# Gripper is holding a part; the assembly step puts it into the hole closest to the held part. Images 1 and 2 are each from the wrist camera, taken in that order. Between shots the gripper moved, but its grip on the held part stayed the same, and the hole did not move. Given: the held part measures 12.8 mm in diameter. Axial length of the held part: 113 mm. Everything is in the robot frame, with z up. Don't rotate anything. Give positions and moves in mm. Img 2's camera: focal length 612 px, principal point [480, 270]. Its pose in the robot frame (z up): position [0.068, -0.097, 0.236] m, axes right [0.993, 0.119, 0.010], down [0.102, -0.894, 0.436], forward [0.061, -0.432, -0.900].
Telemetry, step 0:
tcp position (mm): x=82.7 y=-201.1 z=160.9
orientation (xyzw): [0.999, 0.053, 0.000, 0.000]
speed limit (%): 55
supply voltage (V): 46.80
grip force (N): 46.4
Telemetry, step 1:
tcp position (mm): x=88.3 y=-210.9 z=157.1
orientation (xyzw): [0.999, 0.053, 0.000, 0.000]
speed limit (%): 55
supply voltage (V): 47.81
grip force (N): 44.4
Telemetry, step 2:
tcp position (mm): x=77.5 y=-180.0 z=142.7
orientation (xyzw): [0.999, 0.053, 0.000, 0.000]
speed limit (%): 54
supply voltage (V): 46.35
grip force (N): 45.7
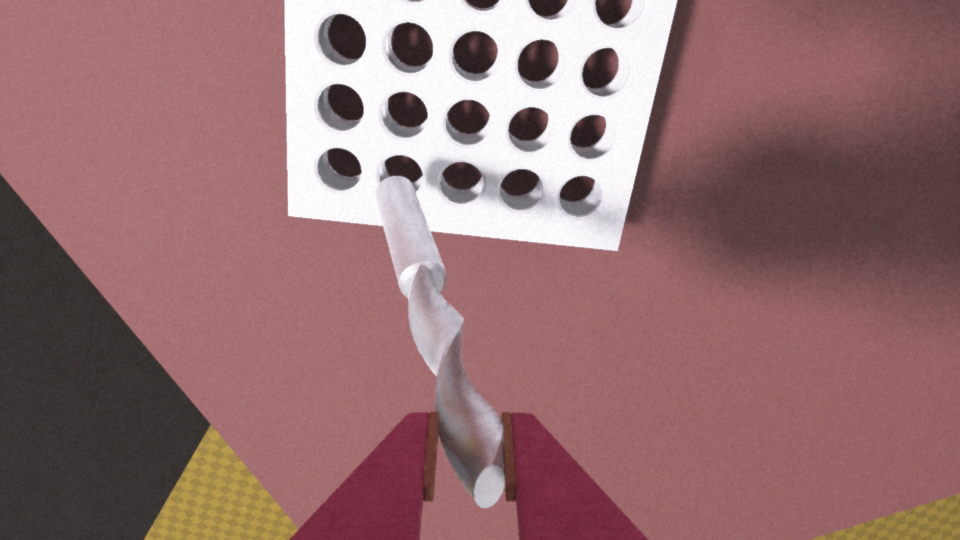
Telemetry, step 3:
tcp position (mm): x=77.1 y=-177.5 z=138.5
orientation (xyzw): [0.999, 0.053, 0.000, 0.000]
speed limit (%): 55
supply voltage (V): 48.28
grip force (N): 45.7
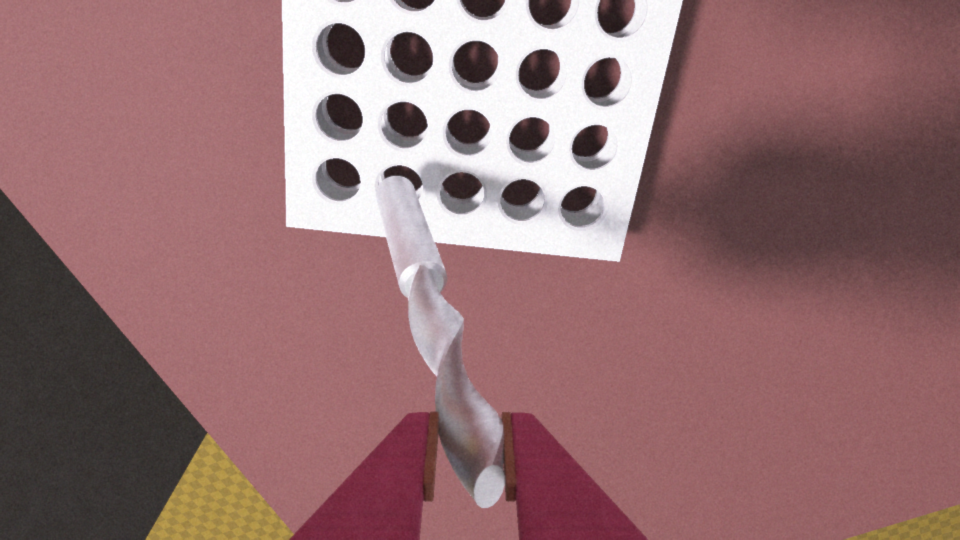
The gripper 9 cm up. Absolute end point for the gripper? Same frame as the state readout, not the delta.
x=77.1 y=-177.5 z=228.5
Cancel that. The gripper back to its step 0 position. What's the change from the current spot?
x=5.6 y=-23.6 z=22.4
